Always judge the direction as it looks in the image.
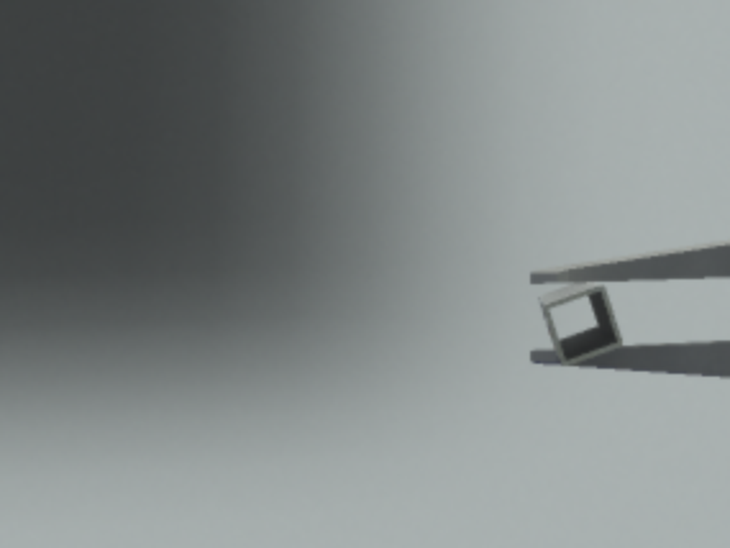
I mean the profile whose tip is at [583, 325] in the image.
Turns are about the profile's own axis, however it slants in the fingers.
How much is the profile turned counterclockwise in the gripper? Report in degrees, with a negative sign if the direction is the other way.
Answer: 18
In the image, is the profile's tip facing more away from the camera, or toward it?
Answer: toward
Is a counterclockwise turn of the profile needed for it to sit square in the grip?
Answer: no
